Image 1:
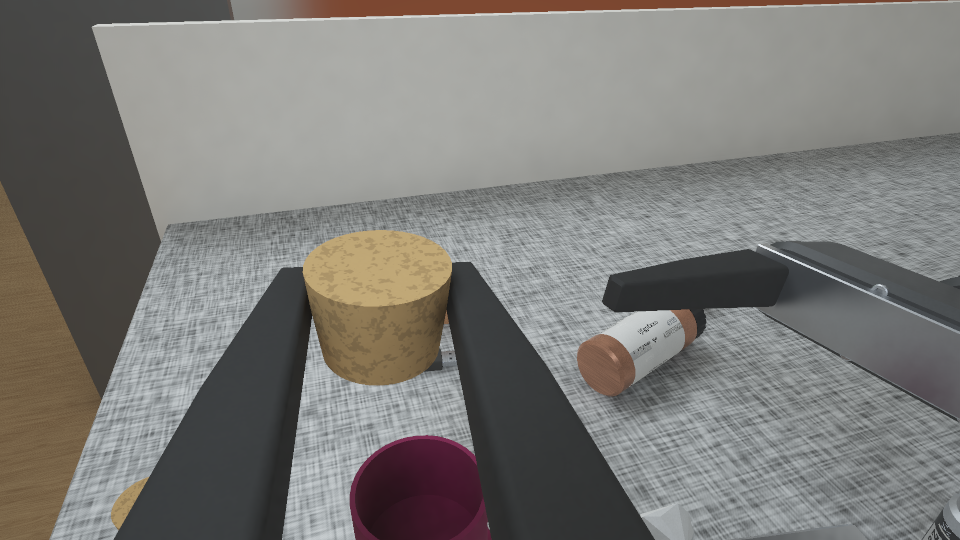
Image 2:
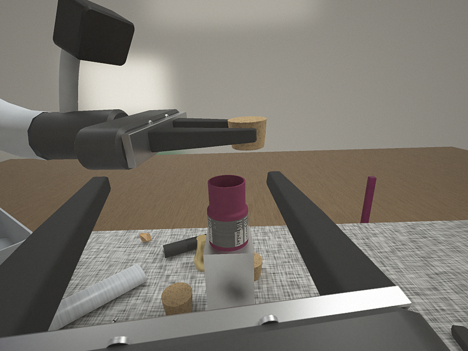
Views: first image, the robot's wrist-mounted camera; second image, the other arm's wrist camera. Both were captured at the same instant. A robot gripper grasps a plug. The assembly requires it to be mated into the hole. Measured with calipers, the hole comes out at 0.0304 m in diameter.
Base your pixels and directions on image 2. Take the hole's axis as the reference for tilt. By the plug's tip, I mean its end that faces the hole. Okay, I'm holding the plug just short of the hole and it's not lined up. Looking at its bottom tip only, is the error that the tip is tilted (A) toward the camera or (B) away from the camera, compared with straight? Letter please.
B

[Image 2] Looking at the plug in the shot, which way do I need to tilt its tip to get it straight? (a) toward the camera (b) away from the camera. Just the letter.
a

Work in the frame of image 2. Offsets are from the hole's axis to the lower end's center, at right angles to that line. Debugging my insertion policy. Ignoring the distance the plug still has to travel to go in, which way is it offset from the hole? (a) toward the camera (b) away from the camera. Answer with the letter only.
b

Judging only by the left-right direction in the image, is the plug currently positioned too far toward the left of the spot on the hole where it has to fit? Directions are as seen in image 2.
No

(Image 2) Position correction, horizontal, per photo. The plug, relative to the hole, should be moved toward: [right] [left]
Left

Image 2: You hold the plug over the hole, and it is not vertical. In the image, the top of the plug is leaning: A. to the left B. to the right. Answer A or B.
A

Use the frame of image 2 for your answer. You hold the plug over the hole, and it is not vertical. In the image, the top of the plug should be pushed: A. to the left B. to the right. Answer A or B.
B

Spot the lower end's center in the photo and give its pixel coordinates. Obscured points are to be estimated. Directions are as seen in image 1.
[381, 345]

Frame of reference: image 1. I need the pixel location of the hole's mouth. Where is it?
[419, 488]

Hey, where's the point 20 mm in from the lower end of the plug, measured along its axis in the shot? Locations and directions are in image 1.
[379, 274]

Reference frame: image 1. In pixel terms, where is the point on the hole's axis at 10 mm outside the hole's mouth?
[417, 459]

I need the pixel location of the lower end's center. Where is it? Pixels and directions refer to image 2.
[247, 146]

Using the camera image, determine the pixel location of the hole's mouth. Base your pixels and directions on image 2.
[226, 180]

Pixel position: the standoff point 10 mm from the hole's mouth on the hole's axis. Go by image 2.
[226, 169]

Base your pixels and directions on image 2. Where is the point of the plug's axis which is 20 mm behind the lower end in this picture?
[247, 122]

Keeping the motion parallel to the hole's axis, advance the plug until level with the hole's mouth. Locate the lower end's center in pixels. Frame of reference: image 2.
[248, 178]

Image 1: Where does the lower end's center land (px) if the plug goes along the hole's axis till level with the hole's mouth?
[390, 432]

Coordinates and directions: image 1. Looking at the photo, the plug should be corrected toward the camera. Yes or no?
Yes

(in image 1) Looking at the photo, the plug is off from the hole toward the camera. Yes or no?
No
